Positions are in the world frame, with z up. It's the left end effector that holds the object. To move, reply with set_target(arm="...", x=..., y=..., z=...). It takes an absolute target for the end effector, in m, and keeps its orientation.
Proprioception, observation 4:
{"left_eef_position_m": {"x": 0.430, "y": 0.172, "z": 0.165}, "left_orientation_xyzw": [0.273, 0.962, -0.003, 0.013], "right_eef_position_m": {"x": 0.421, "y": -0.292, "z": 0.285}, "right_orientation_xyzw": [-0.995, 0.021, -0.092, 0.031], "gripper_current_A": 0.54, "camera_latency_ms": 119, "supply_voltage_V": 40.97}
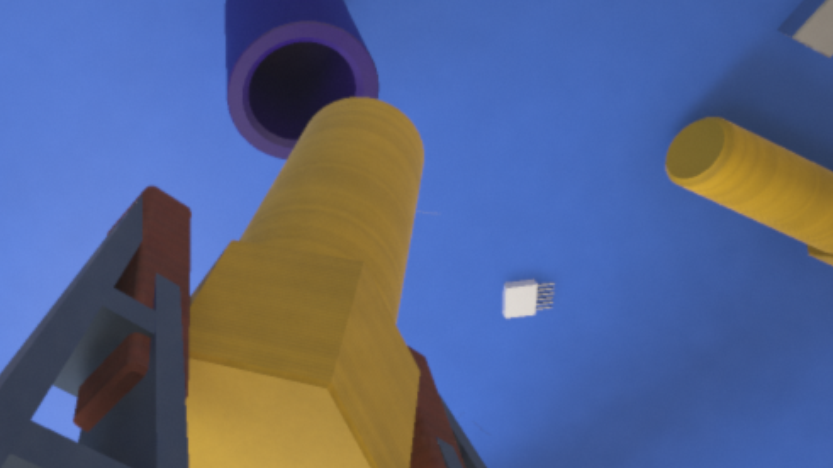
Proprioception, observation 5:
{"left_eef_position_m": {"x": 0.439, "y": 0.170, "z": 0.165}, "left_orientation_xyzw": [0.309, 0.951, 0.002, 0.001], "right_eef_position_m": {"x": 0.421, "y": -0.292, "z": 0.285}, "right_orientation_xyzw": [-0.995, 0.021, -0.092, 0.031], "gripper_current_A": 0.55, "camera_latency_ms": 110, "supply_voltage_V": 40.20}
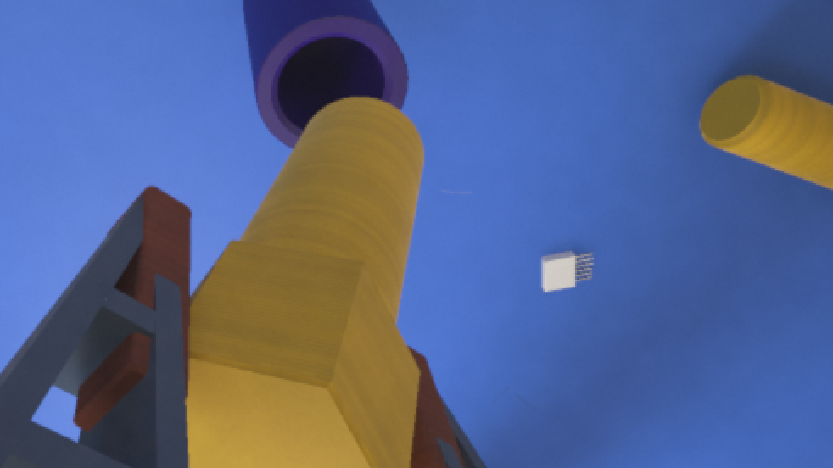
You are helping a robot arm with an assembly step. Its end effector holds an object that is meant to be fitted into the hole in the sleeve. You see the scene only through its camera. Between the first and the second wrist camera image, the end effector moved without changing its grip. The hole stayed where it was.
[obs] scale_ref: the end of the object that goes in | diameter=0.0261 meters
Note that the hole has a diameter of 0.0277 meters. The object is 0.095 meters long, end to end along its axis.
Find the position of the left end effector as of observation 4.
{"x": 0.430, "y": 0.172, "z": 0.165}
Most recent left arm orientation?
[0.309, 0.951, 0.002, 0.001]
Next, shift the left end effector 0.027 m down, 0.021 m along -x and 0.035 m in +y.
set_target(arm="left", x=0.418, y=0.205, z=0.138)
